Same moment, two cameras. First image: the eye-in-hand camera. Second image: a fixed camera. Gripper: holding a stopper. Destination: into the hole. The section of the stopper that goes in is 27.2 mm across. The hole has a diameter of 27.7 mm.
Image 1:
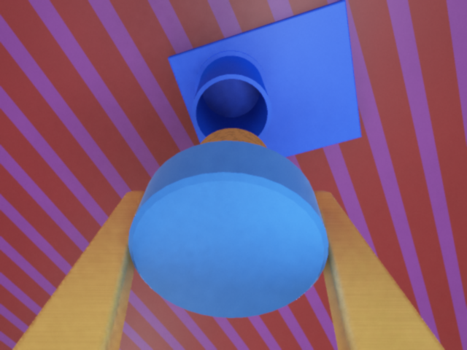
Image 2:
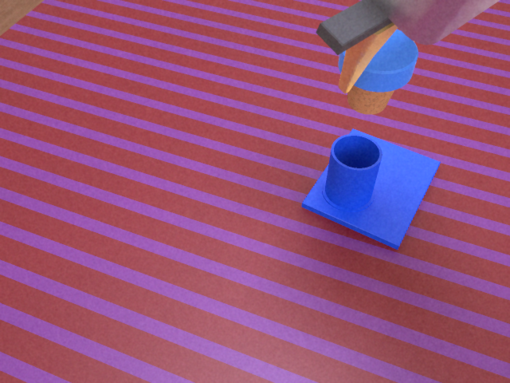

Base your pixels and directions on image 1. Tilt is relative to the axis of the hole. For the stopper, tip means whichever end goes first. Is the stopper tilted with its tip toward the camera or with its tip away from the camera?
It's tilted 2.7° with its tip toward the camera.
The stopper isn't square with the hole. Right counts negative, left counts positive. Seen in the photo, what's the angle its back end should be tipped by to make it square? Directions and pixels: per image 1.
-2.2°
